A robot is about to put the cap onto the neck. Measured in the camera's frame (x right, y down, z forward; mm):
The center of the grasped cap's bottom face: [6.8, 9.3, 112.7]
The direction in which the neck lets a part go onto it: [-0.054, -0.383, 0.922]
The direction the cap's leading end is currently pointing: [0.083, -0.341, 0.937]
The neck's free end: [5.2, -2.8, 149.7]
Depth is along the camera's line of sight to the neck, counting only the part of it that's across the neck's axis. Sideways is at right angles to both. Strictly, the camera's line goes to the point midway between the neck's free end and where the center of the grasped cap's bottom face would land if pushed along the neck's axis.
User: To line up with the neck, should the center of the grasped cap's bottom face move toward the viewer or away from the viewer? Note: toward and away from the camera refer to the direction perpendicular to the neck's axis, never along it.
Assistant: Away
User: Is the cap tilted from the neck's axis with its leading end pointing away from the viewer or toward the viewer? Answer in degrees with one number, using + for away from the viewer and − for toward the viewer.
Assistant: +4
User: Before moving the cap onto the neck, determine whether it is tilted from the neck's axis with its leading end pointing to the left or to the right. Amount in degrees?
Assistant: Right, 7 deg
